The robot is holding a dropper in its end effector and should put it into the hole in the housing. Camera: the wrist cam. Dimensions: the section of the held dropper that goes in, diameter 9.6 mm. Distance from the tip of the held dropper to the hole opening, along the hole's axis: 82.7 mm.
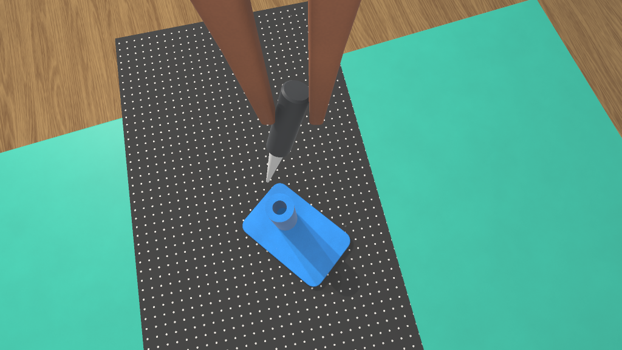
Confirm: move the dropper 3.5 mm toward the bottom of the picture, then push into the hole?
Not yet. Swing the dropper's upper end 15° to the left and 15° toward the bottom of the picture, pivoting on its tip. Then make that move, and slide it straight in.

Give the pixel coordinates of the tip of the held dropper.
(267, 181)

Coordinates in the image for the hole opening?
(279, 207)

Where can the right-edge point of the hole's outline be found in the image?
(286, 207)

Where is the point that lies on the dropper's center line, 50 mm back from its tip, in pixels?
(281, 136)

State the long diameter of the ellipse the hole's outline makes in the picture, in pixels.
14 px

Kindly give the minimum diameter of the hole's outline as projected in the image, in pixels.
14 px

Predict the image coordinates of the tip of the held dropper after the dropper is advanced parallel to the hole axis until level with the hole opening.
(279, 203)

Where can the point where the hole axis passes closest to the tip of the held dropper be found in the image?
(268, 186)
